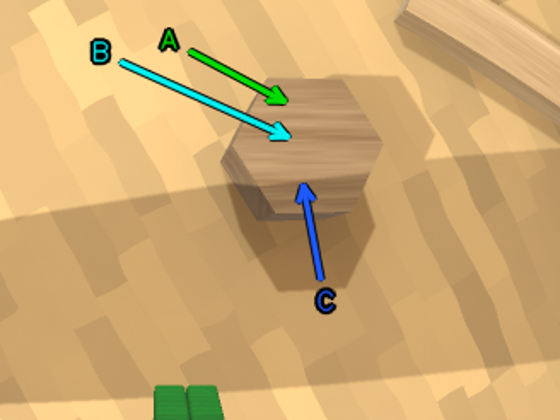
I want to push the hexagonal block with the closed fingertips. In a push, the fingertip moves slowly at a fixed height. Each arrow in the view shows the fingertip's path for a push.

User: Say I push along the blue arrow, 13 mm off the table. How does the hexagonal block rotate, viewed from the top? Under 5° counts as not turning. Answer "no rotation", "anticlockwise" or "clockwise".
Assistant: no rotation
